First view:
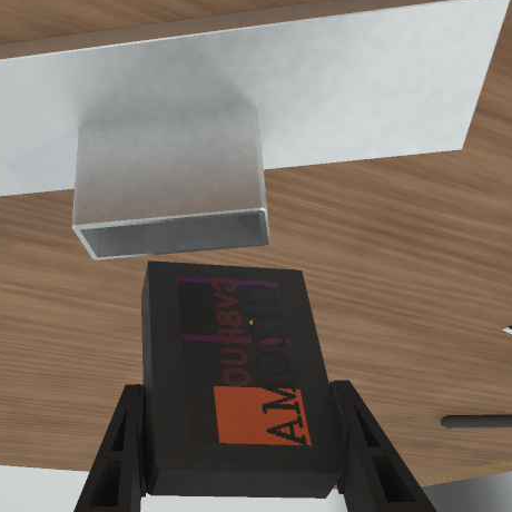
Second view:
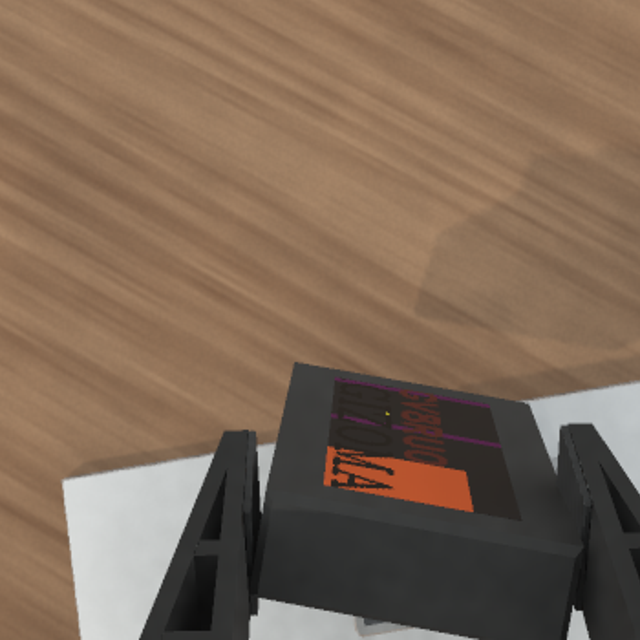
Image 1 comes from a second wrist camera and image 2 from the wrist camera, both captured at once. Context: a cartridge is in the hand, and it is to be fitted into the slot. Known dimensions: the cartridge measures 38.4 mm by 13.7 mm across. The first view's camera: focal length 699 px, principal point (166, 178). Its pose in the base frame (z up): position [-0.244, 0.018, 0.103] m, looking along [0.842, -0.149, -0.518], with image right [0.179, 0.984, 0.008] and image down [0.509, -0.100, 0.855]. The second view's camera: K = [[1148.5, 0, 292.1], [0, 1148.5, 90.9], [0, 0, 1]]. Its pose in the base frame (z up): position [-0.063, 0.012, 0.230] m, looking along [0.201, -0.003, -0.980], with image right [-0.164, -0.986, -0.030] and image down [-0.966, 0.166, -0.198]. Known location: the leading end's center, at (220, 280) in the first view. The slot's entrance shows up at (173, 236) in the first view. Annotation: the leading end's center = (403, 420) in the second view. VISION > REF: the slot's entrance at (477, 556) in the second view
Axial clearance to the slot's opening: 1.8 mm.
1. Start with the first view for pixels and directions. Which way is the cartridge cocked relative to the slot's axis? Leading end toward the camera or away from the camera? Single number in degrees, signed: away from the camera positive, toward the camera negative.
16
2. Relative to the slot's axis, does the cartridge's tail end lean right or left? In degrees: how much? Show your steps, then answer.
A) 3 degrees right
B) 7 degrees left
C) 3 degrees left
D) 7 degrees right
Leading end at (220, 280)
50 mm back along its center line: (245, 477)
If it were straight, that would be at (231, 497)
The difference has a component of 12.7 px right
At about 4.85 px/mm, that's 12.7 / 4.85 = 2.6 mm
Its tail end leans asin(2.6 / 50) = 3° that way, so its leading end points left
Answer: A
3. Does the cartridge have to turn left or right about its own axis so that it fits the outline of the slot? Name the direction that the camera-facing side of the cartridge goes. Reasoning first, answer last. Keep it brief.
Across its leading end, its midline runs from (148, 276) to (289, 284)
Matched to the slot, that would run from (149, 291) to (292, 269)
So it's rolled about 19° right
Answer: left
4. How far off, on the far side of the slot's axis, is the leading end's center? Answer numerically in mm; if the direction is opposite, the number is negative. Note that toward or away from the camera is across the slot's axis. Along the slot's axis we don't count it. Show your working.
The first view: leading end at (220, 280), slot at (173, 236)
The second view: leading end at (403, 420), slot at (477, 556)
Let g be the gap along the axis, d the offset away from the first view's camera, and s the offset to the right in the first view
s ≈ 10.8 mm
In the first view it looks 11.1 mm out along the axis: 0.9 g + 0.44 d - 0.02 s = 11.1
In the second view it looks -23.1 mm out along the axis: 0.22 g - 0.84 d - 0.5 s = -23.1
Solving: g = 2.0 mm, d = 21.6 mm
Answer: 21.6
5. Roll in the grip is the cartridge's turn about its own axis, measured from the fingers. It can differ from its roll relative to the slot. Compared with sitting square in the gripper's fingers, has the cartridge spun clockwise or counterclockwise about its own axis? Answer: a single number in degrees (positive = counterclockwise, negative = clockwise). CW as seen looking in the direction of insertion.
-11
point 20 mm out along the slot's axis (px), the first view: (174, 321)
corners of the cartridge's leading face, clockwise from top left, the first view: (151, 260), (296, 269), (283, 298), (145, 290)
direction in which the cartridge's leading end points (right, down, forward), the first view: [-0.05, -0.68, 0.73]
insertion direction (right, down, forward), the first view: [-0.01, -0.86, 0.52]
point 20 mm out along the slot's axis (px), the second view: (495, 583)
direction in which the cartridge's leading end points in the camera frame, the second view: [0.07, -0.08, 0.99]
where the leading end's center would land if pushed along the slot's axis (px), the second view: (403, 419)
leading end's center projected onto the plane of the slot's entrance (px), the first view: (219, 273)
